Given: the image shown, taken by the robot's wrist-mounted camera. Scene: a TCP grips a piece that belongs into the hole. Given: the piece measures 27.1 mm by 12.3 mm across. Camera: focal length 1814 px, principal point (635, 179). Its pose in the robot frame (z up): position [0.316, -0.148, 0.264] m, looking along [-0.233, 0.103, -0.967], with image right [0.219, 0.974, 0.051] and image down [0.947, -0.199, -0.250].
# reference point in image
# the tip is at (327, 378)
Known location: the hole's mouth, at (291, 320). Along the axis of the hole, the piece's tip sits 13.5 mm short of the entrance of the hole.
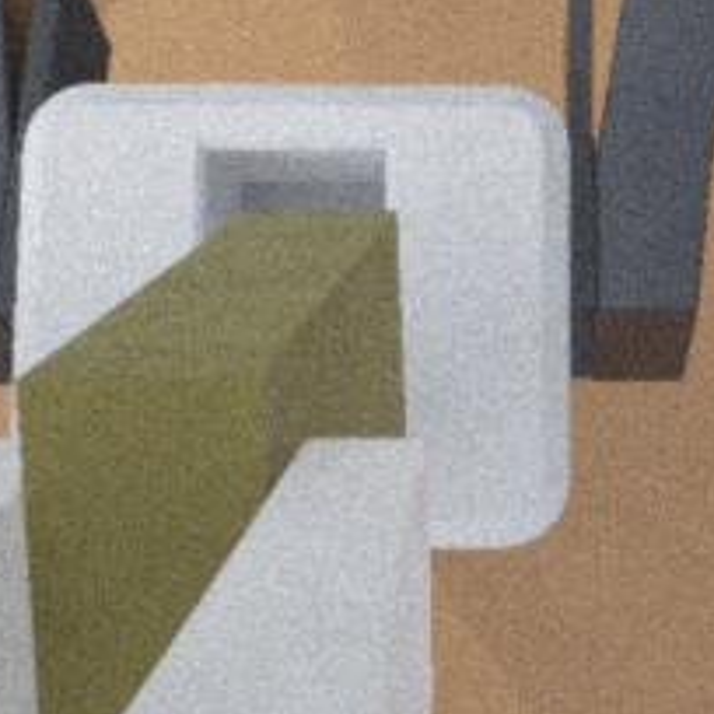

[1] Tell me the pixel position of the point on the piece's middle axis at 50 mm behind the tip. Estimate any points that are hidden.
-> (168, 613)

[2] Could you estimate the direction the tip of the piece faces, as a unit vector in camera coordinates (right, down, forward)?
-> [0.00, -0.14, 0.99]

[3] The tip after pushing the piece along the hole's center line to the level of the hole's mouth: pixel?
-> (345, 386)

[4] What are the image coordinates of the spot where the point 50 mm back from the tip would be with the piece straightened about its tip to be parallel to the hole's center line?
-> (214, 333)

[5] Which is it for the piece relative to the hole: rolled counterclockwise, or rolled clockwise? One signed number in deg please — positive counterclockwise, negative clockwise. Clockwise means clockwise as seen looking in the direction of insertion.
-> 1

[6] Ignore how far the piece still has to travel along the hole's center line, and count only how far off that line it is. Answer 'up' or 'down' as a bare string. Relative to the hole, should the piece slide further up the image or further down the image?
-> up

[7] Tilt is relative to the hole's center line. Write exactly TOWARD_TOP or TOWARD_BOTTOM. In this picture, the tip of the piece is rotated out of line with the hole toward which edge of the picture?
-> TOWARD_TOP

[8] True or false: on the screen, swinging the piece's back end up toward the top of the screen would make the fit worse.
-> False

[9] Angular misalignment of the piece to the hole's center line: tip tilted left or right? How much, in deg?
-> Right, 3°

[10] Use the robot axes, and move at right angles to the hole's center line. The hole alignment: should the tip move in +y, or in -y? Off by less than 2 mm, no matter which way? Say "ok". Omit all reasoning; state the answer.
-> -y

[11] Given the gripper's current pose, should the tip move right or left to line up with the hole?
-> Left

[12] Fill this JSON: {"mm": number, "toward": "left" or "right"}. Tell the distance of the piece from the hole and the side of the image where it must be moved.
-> {"mm": 5, "toward": "left"}

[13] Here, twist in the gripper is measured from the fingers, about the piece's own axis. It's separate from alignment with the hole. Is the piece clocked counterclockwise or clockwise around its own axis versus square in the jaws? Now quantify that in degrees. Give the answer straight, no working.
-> Counterclockwise, 1°

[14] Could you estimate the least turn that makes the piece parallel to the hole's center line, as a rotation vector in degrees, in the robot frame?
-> [-6, -16, 0]

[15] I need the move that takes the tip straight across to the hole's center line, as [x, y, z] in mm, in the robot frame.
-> [-6.6, -3.6, 0.5]

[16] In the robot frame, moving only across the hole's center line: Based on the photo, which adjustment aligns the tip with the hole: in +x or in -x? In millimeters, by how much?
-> -x, 7 mm

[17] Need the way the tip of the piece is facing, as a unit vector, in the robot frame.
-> [-0.36, 0.13, -0.92]
